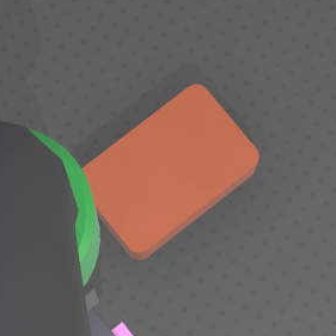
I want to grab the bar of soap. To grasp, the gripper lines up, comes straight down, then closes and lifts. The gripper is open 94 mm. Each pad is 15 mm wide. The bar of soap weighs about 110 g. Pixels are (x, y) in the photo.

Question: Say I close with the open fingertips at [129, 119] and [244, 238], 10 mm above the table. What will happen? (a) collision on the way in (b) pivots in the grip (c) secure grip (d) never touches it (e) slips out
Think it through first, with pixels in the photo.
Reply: Way in: clear.
The fingers overlap it by 17 mm from their tips.
Width at the pads: 58 mm
Once gripped, the pads press on it about 5° from head-on.
Weight: about 110 g
Center of mass: [167, 172], 6 mm horizontally from the middle of where it's gripped
The pads can hold that.
Answer: c
